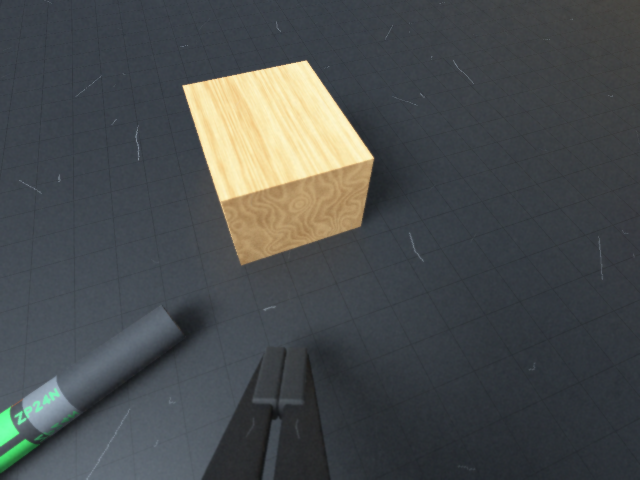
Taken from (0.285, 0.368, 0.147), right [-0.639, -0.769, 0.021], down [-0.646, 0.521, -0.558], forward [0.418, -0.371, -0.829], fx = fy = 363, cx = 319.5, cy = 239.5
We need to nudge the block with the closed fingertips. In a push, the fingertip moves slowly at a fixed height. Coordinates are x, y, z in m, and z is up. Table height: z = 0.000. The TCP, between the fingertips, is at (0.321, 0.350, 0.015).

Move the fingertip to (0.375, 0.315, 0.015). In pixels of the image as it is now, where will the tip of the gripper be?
(277, 214)

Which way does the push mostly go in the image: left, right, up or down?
up

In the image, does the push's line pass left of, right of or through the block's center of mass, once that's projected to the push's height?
Through it

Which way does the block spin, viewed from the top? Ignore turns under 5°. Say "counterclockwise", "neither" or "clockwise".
neither
